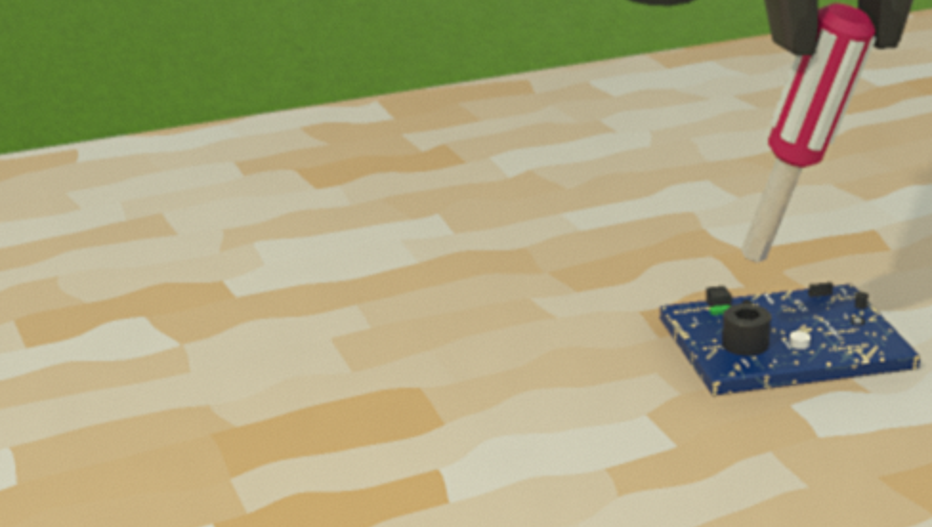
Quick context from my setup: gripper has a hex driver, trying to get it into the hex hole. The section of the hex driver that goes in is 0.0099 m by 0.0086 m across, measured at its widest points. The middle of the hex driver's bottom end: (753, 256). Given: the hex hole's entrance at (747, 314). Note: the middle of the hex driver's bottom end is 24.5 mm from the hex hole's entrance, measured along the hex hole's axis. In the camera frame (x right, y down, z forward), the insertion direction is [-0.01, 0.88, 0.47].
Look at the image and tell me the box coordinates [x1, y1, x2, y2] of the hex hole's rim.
[734, 308, 760, 320]

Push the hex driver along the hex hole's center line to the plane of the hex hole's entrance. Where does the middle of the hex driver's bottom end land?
(748, 315)

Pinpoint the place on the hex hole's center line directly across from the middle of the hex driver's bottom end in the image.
(751, 254)

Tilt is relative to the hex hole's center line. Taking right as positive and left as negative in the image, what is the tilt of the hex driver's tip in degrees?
-15°

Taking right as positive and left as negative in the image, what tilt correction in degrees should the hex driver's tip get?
15°

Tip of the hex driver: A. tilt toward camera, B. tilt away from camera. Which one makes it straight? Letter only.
A

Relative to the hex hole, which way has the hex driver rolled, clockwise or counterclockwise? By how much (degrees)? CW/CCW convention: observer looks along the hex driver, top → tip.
Unclear from this view: somewhere between 12 degrees clockwise and 21 degrees counterclockwise. A closer look or another angle would help.

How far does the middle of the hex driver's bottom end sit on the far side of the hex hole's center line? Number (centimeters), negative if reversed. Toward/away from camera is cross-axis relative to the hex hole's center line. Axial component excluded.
-0.09

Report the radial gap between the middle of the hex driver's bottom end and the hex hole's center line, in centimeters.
0.11

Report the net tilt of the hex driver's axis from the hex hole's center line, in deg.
16
